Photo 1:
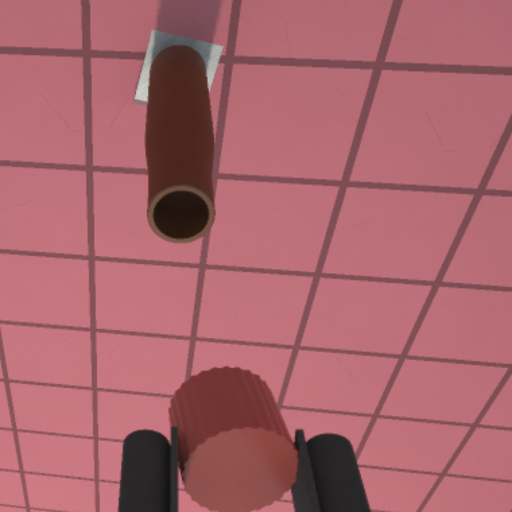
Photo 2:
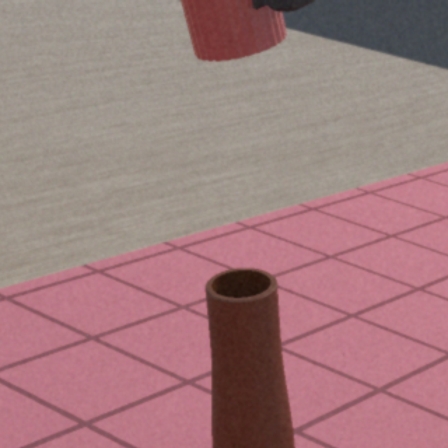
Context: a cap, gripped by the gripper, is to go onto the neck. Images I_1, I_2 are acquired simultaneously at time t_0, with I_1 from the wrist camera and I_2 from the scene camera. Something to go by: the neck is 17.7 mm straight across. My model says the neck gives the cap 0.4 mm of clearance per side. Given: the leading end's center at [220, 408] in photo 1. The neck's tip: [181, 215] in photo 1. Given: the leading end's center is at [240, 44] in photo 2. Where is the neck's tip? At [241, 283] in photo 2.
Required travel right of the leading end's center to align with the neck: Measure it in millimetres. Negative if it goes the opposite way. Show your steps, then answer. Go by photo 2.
Leading end at [240, 44], neck at [241, 283]
Gap along the axis ≈ 54.1 mm
Pushed straight on, it lands at [255, 251]
Its miss has a component of 16.2 px right
Scale that way ≈ 4.02 px/mm
Offset = 16.2 / 4.02 = 4.0 mm
Answer: -4.0

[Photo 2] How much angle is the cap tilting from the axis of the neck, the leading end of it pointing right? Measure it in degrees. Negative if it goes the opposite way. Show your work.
Leading end at [240, 44]
10 mm back along its center line: [230, 2]
If it were straight, that would be at [237, 2]
The difference has a component of 7.2 px left
At about 4.34 px/mm, that's 7.2 / 4.34 = 1.7 mm
Its back end leans asin(1.7 / 10) = 10° that way, so its leading end points right
Answer: 10

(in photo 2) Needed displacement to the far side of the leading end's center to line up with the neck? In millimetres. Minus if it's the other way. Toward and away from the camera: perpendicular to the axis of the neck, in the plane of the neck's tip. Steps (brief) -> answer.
Photo 2: leading end at [240, 44], neck at [241, 283]
Photo 1: leading end at [220, 408], neck at [181, 215]
Let g be the gap along the axis, d the offset away from photo 2's camera, and s the offset to the right in photo 2
s ≈ 4.0 mm
In photo 2 it looks 56.0 mm out along the axis: 0.89 g + 0.46 d = 56.0
In photo 1 it looks 7.4 mm across the axis (right is positive): 0.61 d - 0.79 s = 7.4
Solving: g = 54.0 mm, d = 17.3 mm
Answer: -17.3
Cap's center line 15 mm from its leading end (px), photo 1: [236, 459]
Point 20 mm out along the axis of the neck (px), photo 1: [181, 256]
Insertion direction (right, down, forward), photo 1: [0.10, -0.57, 0.81]
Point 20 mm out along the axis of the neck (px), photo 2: [235, 208]
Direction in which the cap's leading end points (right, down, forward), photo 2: [0.20, 0.85, 0.49]
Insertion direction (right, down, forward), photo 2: [0.03, 0.86, 0.50]
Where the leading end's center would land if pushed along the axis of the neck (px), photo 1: [209, 266]
